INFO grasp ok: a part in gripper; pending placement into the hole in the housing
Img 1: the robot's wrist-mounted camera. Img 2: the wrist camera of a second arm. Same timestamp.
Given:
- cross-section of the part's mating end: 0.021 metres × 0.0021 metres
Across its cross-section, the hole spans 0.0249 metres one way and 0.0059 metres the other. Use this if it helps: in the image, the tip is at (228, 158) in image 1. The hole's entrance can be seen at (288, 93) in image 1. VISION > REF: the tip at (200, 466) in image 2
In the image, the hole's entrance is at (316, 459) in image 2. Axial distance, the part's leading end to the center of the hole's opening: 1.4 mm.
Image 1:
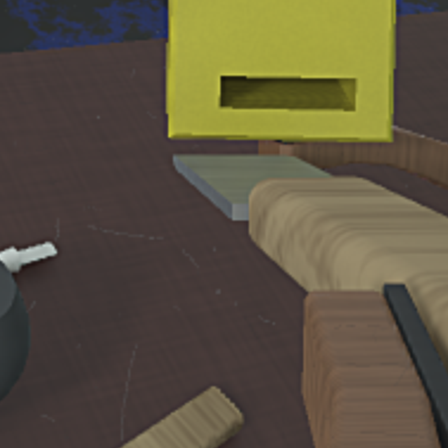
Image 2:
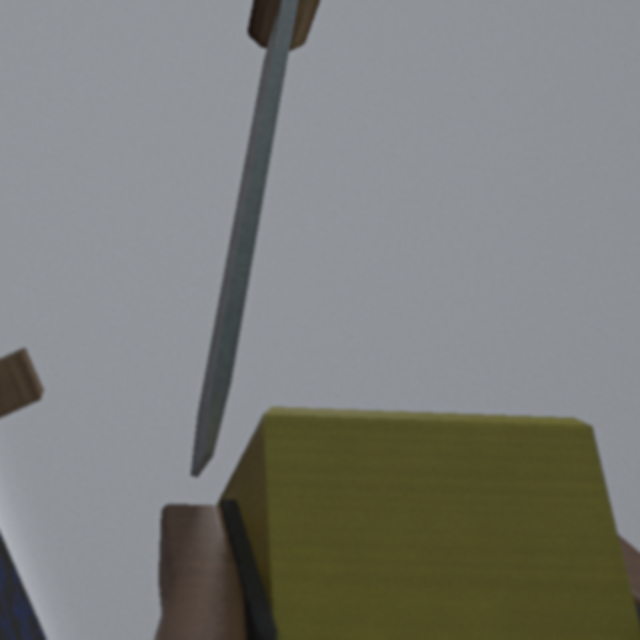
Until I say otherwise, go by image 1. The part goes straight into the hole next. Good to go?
No. Swing the part's back end 9° left and 9° away from the camera, pivoting on its tip. Shift the part 13.7 mm right and 8.0 mm towards the camera. Then guide it straight in.
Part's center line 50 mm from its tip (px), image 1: (288, 197)
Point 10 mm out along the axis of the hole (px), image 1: (293, 108)
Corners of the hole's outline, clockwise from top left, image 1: (220, 75), (356, 78), (355, 111), (219, 108)
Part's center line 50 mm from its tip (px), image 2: (265, 106)
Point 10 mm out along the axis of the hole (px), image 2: (309, 370)
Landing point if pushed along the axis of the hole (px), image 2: (201, 478)
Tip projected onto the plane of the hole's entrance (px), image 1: (227, 155)
